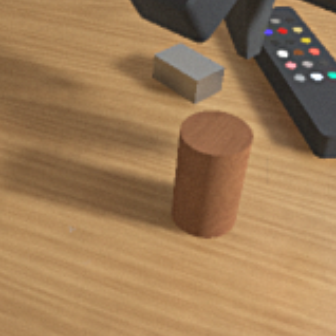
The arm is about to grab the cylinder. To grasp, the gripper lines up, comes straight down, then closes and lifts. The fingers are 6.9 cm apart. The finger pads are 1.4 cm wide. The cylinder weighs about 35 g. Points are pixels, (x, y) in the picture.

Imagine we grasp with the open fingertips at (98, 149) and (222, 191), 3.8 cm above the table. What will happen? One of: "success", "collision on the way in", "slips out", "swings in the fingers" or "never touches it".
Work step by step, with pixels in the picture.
Way in: a finger hits the cylinder at (234, 154).
Answer: collision on the way in
